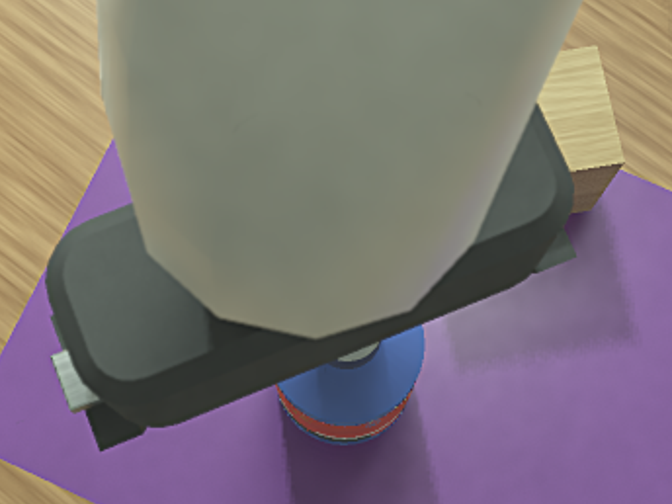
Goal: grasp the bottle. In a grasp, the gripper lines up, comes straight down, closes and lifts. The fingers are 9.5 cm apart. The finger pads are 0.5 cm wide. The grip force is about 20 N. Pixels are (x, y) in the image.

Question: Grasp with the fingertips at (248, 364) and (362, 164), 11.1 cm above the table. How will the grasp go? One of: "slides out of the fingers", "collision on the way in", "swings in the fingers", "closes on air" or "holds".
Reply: closes on air
